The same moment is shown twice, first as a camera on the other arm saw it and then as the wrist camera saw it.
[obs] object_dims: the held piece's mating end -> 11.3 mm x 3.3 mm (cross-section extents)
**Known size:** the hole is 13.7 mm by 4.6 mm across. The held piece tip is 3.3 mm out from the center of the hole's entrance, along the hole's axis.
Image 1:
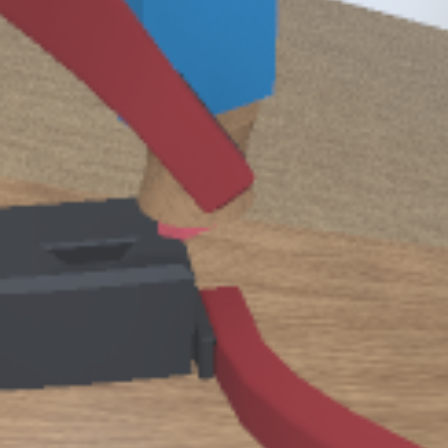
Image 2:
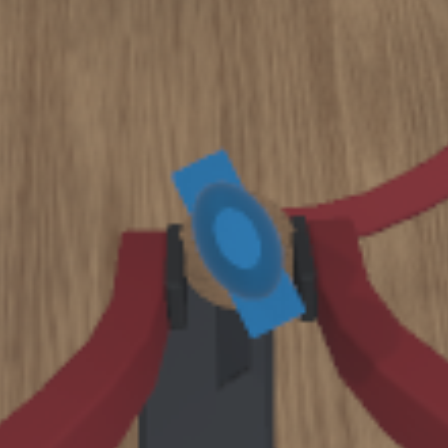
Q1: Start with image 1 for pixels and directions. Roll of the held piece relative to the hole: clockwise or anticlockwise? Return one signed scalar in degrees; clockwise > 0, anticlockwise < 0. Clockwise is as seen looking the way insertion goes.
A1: -26
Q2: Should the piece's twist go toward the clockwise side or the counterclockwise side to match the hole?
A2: clockwise
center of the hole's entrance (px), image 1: (92, 251)
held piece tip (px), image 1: (195, 227)
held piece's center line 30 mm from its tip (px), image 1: (198, 40)
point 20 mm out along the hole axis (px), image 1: (86, 134)
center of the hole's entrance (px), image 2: (233, 345)
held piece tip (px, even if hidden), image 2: (238, 252)
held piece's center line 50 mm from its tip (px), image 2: (237, 241)
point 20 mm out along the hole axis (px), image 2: (232, 355)
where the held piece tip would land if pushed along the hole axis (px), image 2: (238, 253)
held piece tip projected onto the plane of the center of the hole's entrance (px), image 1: (195, 245)
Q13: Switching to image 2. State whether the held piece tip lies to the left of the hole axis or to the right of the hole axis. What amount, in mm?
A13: right, 0.8 mm
